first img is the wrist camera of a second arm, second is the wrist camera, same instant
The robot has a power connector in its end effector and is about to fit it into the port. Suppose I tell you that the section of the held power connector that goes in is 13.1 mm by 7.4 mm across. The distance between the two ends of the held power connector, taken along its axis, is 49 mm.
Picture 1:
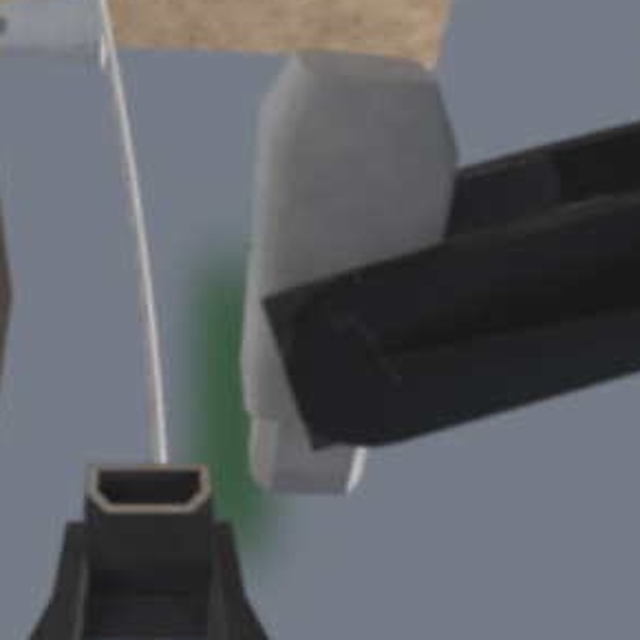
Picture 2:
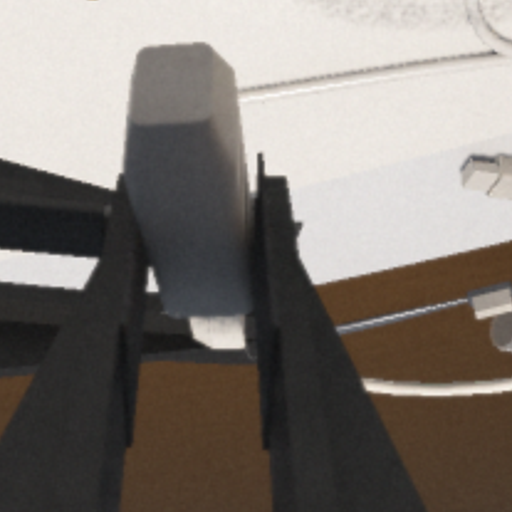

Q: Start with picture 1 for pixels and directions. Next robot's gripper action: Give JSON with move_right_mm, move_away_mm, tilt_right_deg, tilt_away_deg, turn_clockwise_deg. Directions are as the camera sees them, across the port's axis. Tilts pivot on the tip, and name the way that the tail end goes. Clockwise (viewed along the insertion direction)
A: {"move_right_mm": -19.3, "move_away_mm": 3.8, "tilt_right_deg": -1, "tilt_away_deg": 8, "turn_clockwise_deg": -2}
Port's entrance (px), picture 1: (148, 487)
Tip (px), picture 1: (304, 474)
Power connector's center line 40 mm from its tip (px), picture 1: (353, 157)
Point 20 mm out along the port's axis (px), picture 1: (148, 348)
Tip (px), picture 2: (220, 310)
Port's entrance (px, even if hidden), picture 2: (252, 231)
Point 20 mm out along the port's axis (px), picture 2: (260, 155)
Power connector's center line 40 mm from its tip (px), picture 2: (184, 137)
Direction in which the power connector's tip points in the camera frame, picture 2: [0.11, 0.64, 0.76]
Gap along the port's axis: 6.4 mm
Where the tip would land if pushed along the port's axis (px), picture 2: (218, 331)
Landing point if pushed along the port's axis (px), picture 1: (299, 515)
